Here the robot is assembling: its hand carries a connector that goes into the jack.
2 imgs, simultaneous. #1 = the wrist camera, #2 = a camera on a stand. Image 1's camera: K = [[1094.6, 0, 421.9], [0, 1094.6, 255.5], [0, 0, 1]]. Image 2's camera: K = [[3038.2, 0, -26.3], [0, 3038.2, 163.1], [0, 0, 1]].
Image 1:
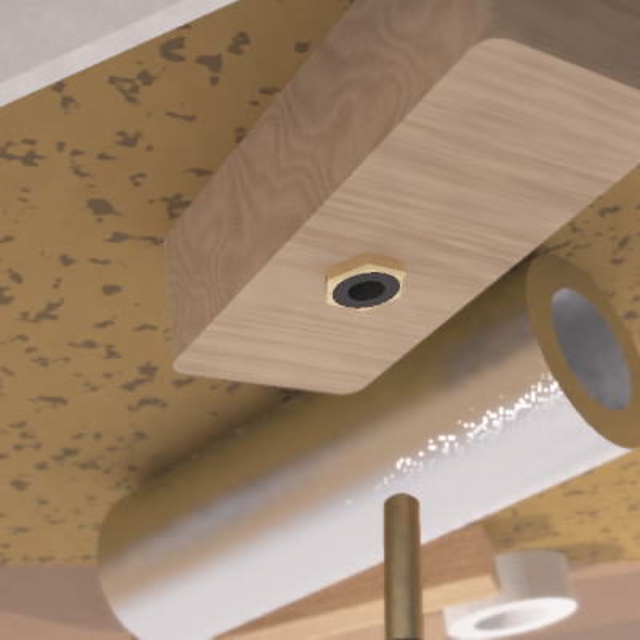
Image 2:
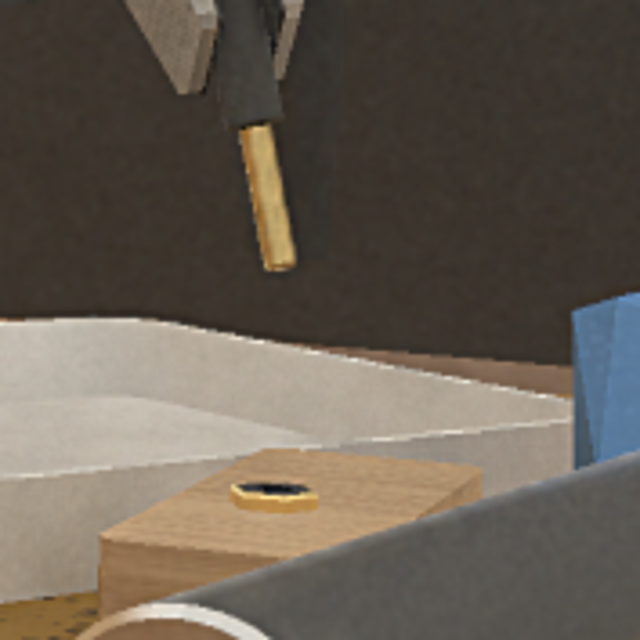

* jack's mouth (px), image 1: x=366, y=290
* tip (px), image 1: x=401, y=500
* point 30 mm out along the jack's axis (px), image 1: x=408, y=527
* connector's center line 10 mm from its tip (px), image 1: x=403, y=582
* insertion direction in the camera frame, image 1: [-0.18, -0.84, 0.52]
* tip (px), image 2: x=281, y=269
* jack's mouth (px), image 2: x=274, y=488
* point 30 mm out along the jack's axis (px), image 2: x=283, y=242
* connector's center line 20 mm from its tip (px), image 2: x=251, y=108
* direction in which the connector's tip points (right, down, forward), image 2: [0.17, 0.98, -0.14]
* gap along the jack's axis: 26.8 mm
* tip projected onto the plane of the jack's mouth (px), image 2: x=273, y=489
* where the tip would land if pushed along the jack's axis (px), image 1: x=365, y=291

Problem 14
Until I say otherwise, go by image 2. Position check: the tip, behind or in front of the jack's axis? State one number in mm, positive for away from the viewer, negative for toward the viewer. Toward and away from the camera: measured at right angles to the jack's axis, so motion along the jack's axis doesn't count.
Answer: -0.3

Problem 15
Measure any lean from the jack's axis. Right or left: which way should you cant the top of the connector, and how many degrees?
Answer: Right, 13 degrees

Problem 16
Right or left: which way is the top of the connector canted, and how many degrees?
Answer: Left, 13 degrees

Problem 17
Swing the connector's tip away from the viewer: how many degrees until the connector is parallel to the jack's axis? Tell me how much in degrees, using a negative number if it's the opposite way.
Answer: +12

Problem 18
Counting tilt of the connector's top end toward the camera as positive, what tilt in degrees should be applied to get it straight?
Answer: 12°

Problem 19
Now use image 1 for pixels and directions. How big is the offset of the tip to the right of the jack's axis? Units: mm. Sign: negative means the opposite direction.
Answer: -0.2
